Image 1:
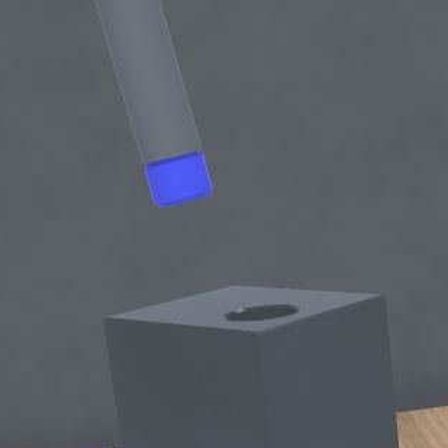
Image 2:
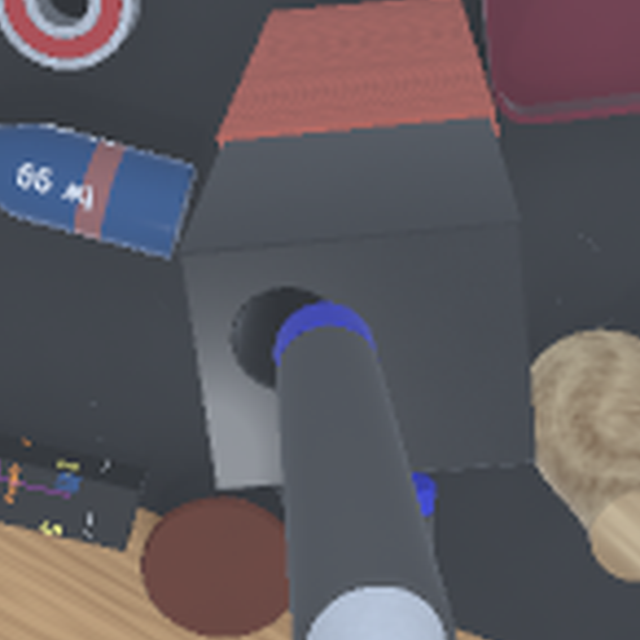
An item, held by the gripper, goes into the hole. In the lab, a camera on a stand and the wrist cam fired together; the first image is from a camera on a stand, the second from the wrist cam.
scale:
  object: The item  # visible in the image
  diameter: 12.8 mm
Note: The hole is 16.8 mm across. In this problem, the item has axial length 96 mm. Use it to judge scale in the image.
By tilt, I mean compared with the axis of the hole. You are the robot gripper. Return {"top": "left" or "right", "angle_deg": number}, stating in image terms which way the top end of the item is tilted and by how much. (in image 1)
{"top": "left", "angle_deg": 9}
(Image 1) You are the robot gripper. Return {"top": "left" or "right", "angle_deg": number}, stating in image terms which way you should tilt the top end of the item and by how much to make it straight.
{"top": "right", "angle_deg": 9}
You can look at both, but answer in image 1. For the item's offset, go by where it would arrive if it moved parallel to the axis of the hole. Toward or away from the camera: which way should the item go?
Away from the camera
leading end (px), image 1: (185, 200)
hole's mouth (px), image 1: (262, 312)
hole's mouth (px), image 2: (289, 339)
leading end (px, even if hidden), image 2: (323, 347)
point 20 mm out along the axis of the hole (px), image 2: (278, 404)
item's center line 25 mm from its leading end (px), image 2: (337, 426)
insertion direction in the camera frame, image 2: [0.00, -0.30, 0.95]
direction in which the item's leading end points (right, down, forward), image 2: [-0.11, -0.20, 0.97]
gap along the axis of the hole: 27 mm
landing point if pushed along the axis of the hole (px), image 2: (331, 267)
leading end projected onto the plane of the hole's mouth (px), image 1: (200, 321)
